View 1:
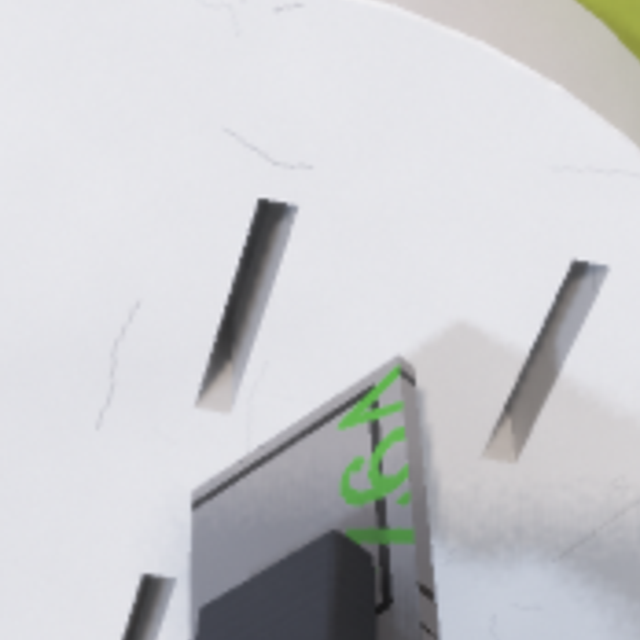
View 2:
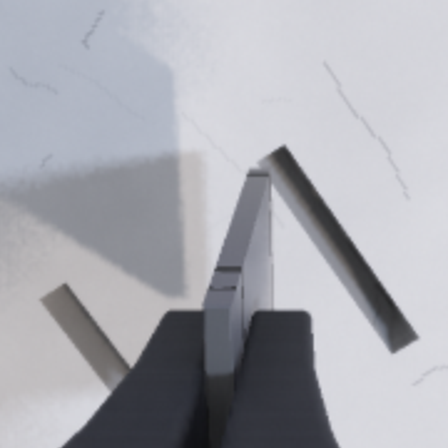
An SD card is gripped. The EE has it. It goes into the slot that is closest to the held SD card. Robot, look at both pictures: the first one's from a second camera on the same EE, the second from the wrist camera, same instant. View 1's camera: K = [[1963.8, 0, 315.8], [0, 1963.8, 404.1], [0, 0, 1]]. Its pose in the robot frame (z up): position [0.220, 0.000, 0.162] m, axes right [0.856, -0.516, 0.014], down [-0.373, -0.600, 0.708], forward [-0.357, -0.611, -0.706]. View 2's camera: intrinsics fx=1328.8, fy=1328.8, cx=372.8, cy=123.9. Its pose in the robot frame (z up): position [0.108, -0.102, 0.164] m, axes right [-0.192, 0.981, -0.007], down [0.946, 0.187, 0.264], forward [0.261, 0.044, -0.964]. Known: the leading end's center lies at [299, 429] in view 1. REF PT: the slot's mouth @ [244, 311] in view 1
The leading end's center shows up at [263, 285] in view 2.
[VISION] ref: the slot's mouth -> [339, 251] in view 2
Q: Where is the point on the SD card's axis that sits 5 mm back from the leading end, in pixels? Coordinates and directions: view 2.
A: [258, 306]
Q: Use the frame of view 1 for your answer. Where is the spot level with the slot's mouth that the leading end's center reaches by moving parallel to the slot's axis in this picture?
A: [298, 354]
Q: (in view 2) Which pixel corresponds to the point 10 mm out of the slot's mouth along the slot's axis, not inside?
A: [336, 288]
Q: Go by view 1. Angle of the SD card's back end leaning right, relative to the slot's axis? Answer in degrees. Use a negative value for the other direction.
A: +1
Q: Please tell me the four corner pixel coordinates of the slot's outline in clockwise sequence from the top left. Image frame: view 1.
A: [258, 197], [299, 205], [230, 414], [193, 408]
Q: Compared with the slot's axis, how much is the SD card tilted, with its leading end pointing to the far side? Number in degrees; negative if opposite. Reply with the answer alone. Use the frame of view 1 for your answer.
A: 0
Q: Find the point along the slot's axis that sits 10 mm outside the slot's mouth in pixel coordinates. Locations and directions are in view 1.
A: [242, 392]
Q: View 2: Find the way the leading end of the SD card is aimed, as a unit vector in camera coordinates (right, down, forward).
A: [0.02, -0.28, 0.96]
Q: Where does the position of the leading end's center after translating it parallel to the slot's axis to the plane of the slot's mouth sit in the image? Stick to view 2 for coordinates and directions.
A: [271, 251]
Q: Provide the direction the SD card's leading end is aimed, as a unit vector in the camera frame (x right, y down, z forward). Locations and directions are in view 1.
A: [-0.03, -0.71, 0.71]
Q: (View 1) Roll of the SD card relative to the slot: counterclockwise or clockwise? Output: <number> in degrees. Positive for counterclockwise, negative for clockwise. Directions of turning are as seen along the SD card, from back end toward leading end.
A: -33
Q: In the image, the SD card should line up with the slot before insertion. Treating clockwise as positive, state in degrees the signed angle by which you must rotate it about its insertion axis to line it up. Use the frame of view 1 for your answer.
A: -33°
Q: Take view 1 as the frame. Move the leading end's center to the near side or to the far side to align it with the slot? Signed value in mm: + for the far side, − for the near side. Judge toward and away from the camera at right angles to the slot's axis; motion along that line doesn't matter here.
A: -5.2
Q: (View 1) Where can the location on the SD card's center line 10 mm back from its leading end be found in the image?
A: [302, 516]
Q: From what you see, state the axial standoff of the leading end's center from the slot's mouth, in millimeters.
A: 9.3
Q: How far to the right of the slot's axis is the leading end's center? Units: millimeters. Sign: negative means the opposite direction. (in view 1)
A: +4.8
